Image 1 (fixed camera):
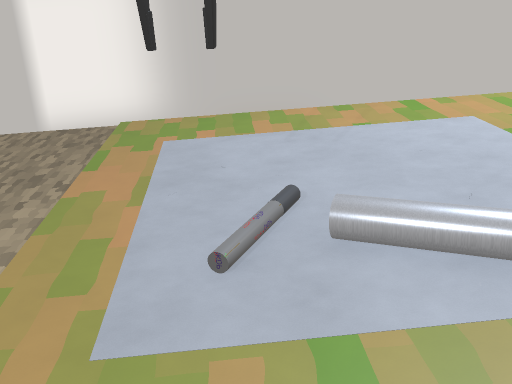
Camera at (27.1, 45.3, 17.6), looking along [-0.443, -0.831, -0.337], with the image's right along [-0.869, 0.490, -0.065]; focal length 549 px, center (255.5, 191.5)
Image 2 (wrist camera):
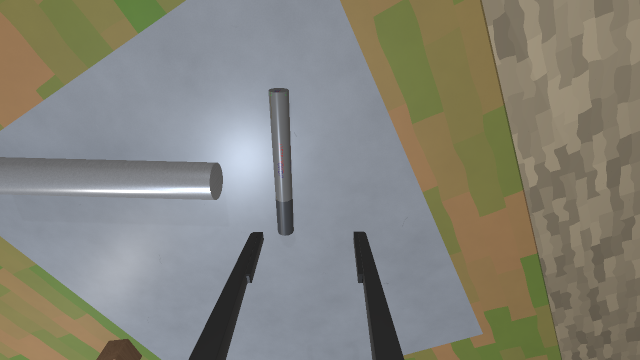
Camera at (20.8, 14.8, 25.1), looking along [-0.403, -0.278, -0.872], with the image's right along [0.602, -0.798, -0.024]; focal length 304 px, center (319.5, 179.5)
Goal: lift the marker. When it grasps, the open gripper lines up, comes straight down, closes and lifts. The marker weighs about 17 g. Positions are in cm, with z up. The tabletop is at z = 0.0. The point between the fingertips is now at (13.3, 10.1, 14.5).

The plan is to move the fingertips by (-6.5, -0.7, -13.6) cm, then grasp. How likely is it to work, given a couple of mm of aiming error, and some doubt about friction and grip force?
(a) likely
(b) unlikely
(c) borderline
c
